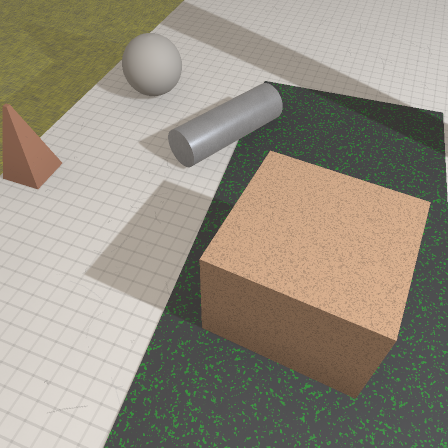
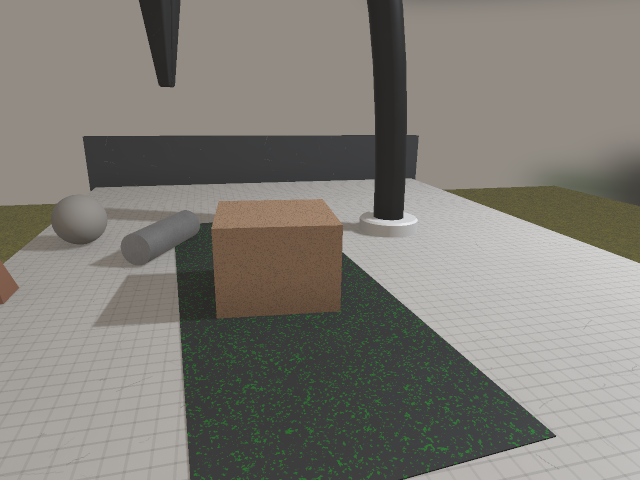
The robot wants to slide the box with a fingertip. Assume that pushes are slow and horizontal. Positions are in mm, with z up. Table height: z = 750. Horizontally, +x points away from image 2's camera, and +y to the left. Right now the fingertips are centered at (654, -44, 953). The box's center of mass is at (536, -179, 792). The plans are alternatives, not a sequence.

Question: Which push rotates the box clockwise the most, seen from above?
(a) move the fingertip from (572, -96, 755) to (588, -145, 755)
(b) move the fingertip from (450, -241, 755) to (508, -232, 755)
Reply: (a)

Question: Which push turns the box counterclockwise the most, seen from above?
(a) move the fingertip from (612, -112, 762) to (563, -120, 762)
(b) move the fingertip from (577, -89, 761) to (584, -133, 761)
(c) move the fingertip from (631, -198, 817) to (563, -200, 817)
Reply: (a)

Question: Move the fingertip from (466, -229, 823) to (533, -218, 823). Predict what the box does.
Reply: It slides, and turns counterclockwise by about 25° (seen from above).

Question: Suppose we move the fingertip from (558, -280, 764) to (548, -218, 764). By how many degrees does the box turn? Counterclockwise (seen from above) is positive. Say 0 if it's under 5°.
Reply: 0

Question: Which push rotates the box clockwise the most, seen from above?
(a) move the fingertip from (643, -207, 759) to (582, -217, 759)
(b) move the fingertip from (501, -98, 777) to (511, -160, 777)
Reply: (a)

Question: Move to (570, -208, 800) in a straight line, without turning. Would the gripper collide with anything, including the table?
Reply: Yes

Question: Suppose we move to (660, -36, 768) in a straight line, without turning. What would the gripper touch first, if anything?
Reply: The solid steel rod

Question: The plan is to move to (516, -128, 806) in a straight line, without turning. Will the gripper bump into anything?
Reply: Yes
